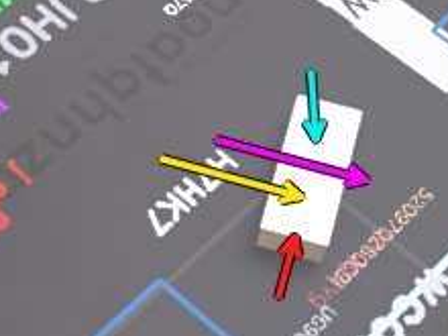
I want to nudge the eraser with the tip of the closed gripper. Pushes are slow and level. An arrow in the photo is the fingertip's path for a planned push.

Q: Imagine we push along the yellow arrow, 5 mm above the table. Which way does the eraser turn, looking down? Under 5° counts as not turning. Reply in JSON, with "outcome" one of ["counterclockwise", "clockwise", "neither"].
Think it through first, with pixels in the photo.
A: The push goes from [162, 159] to [300, 196].
In the photo, it goes mostly right.
The center of mass is at [309, 177].
The push's line passes below the center of mass.
Pushing right, below the center of mass, turns it counterclockwise.
Answer: {"outcome": "counterclockwise"}
